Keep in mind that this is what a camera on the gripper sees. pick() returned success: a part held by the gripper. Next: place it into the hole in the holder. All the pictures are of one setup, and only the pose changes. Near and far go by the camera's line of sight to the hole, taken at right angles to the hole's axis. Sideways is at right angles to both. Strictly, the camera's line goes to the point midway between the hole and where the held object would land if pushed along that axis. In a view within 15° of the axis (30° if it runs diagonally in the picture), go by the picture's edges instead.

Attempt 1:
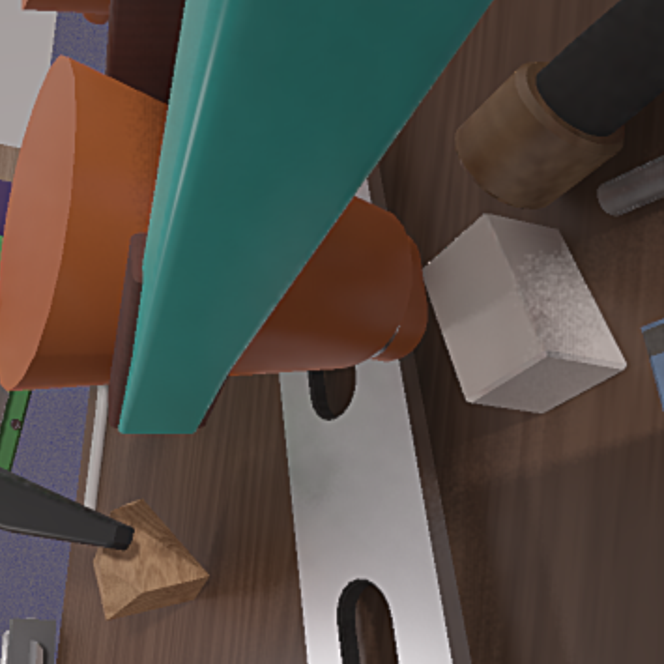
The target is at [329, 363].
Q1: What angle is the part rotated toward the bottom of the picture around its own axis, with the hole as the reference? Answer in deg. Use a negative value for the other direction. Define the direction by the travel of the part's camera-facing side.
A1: 4.2
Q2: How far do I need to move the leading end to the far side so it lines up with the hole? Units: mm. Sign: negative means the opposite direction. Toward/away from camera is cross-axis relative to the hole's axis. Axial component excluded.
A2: 25.7
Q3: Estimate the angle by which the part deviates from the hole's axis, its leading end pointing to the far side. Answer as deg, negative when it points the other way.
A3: 1.6

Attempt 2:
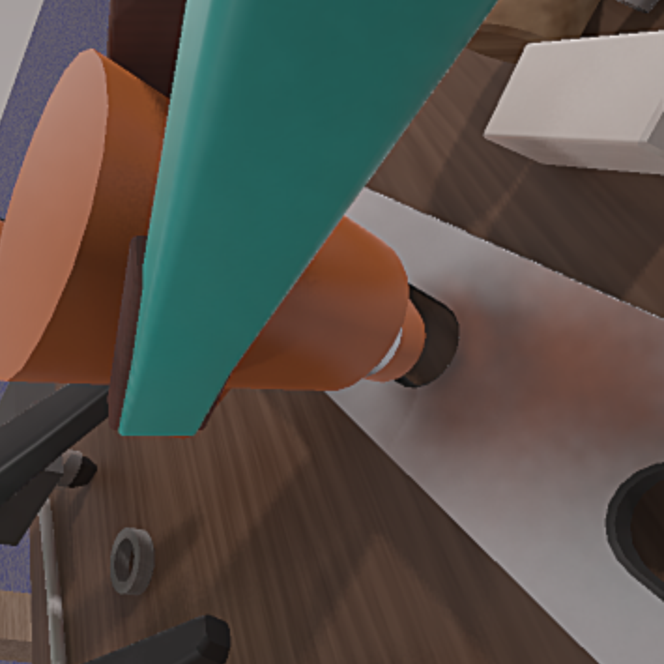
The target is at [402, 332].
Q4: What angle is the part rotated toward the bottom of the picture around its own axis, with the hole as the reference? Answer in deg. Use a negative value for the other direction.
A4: 17.4
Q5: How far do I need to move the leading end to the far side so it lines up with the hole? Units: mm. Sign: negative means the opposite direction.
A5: 0.0
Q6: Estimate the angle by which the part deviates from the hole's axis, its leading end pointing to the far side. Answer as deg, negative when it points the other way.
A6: 0.0

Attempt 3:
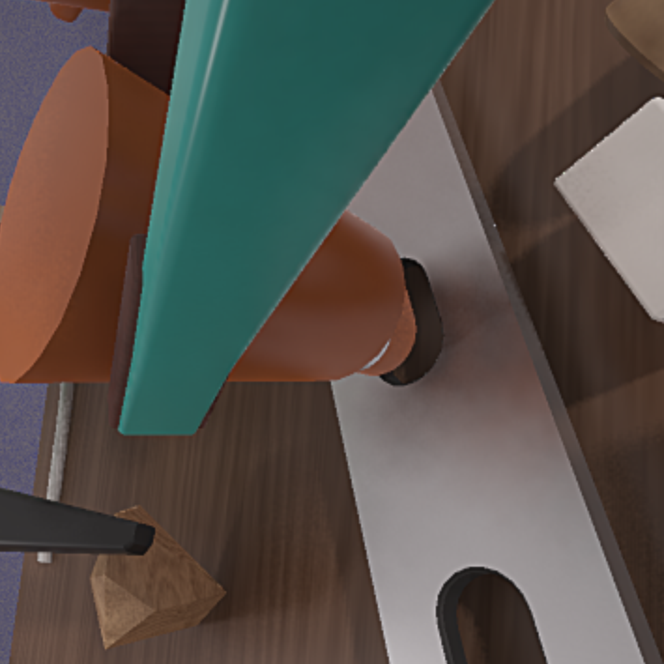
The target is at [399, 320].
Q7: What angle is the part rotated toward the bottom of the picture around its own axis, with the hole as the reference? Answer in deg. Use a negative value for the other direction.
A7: 0.0
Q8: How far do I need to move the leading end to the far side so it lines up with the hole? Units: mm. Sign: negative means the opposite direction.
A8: 0.0
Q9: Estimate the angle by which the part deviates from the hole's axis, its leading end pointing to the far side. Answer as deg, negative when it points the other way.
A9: 0.0

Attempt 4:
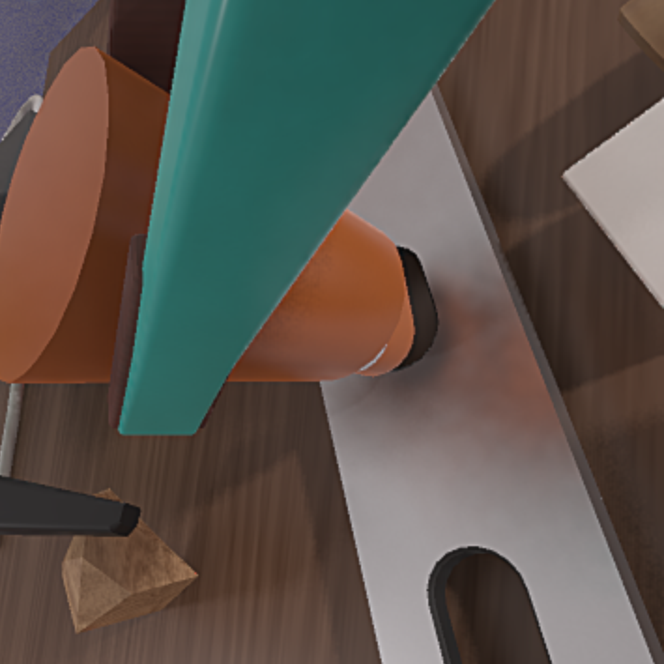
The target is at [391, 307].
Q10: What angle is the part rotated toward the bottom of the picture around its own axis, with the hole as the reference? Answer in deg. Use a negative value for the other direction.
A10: 4.5
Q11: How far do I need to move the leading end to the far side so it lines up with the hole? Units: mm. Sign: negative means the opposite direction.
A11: 2.7
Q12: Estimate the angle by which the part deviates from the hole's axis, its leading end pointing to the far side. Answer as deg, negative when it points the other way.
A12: -5.8

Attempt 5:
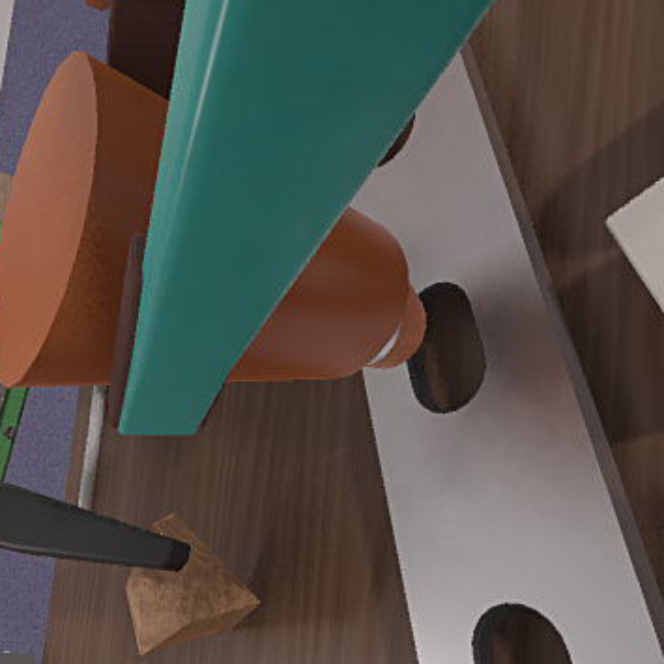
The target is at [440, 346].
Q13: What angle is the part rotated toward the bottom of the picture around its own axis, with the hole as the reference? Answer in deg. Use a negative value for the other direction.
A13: -13.0
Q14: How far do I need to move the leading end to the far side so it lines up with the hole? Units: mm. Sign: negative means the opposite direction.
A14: -2.5
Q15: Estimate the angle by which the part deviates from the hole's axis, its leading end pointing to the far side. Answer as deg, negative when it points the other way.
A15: 0.0

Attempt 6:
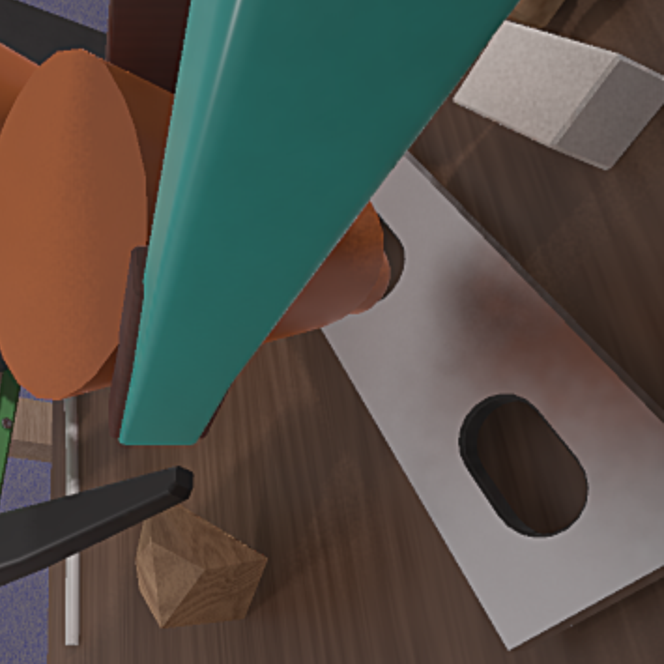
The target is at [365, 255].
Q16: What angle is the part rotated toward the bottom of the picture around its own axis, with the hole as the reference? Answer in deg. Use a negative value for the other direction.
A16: 17.7
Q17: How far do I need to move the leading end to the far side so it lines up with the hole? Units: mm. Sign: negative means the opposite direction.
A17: 16.2
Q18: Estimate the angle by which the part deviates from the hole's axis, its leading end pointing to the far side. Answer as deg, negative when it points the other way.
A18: 13.3

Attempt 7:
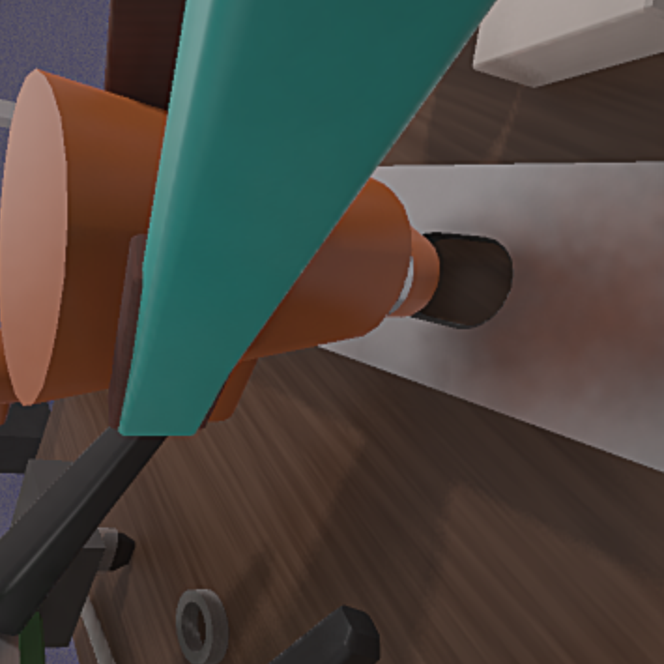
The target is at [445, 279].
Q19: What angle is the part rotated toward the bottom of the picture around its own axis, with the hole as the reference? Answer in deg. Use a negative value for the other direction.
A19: 25.4
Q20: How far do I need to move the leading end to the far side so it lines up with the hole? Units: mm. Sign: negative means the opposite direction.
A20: -4.3
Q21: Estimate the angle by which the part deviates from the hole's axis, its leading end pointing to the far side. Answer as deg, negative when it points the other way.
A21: -2.4

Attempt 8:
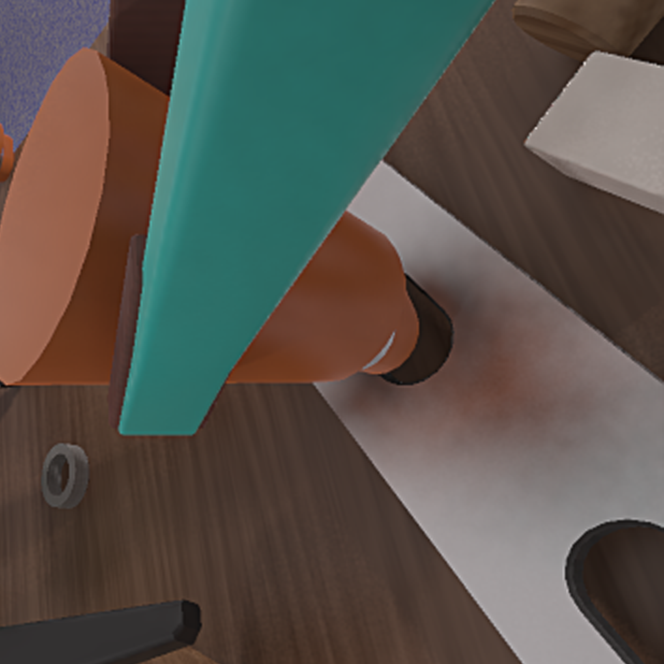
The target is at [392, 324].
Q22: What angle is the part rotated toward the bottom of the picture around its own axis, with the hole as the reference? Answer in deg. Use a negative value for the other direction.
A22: 14.5
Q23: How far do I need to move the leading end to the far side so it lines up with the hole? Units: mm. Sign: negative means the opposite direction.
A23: -1.8
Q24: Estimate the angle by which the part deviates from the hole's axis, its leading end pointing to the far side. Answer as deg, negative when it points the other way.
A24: -9.6
